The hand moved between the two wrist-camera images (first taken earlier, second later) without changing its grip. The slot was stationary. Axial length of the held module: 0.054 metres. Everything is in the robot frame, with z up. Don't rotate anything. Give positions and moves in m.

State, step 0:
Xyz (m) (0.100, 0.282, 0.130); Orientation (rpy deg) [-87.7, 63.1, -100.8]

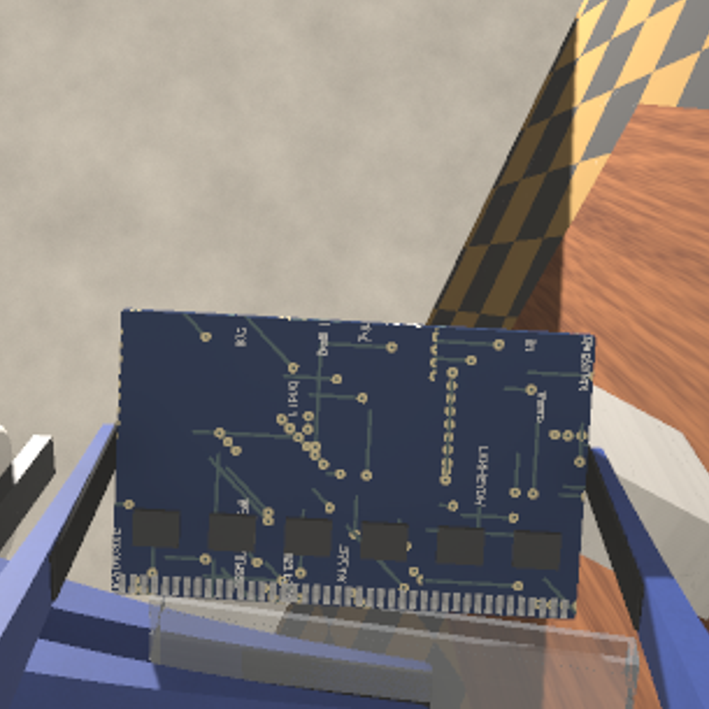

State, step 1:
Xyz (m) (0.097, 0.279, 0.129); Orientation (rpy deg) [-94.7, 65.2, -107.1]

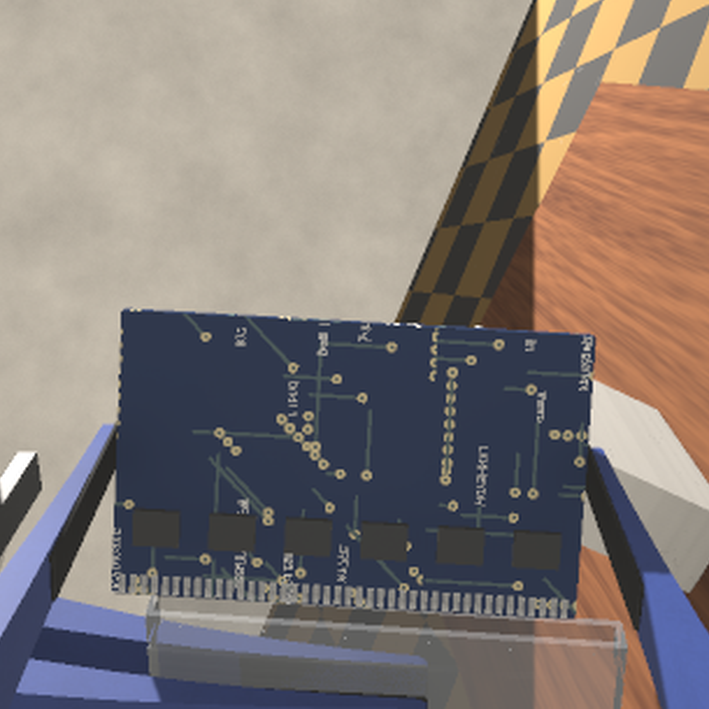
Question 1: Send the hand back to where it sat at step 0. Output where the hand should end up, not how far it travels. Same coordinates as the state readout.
(0.100, 0.282, 0.130)
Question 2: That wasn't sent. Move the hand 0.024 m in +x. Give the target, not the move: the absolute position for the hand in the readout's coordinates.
(0.121, 0.279, 0.129)
